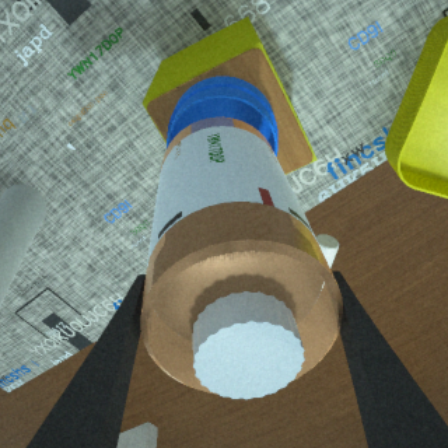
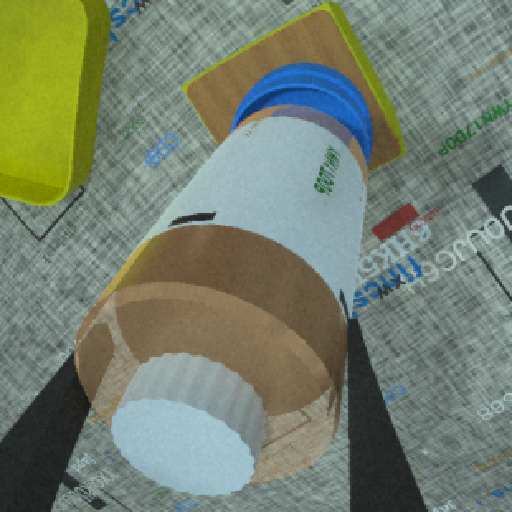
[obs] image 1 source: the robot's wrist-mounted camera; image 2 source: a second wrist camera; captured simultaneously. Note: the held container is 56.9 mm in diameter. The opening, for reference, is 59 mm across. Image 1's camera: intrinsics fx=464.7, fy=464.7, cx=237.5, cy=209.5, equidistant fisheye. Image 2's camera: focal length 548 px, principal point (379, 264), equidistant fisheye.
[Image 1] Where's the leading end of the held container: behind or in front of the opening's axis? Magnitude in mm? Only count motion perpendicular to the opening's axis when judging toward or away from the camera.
0.9 mm behind

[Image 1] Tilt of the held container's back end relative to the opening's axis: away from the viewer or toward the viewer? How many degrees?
2° toward

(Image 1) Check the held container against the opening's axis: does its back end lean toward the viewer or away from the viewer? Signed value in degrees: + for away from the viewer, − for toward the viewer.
-2

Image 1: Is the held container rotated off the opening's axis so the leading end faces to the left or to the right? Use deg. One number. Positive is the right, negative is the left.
-5

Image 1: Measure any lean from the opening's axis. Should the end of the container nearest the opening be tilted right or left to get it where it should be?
right
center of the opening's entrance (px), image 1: (221, 149)
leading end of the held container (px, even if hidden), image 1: (219, 171)
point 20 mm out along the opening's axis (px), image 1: (220, 163)
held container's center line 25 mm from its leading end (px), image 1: (222, 192)
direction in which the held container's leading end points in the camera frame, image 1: [-0.09, -0.44, 0.89]
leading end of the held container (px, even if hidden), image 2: (293, 175)
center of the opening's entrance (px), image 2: (297, 153)
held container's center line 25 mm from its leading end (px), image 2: (280, 203)
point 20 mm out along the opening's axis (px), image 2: (293, 170)
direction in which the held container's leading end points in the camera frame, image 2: [0.03, -0.52, 0.85]
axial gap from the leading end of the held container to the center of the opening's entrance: 28.5 mm
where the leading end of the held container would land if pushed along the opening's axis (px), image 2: (299, 151)
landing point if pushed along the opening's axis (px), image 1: (220, 151)

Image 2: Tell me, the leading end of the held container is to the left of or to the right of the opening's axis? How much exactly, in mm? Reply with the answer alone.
0.5 mm right
